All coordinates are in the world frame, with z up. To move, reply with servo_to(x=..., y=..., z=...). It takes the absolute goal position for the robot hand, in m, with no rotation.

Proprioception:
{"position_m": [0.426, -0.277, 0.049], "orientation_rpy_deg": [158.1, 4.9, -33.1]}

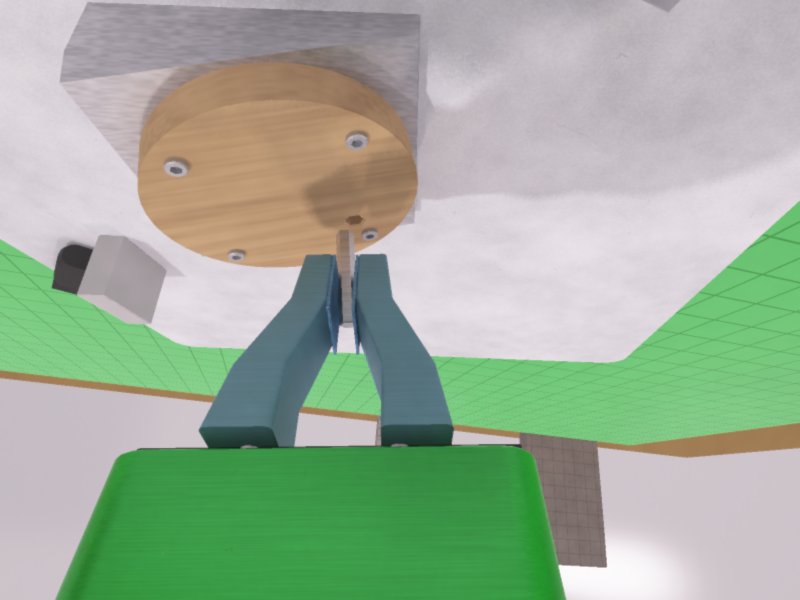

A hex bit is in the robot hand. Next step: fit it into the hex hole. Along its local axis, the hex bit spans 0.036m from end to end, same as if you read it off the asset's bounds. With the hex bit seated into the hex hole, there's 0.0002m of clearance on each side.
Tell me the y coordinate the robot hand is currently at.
-0.277 m
